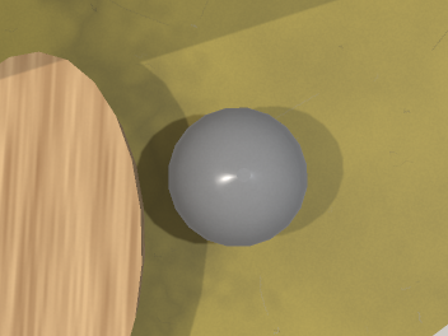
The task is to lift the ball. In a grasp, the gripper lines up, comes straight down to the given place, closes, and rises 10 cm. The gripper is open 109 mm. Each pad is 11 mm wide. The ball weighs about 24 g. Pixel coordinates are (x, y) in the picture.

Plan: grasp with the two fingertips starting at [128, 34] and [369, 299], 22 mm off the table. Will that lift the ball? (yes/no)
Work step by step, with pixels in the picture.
Way in: clear.
The fingers overlap it by 21 mm from their tips.
Width at the pads: 41 mm
Once gripped, the pads press on it about 10° from head-on.
Weight: about 24 g
Center of mass: [237, 177], 5 mm horizontally from the middle of where it's gripped
The pads can hold that.
Answer: yes
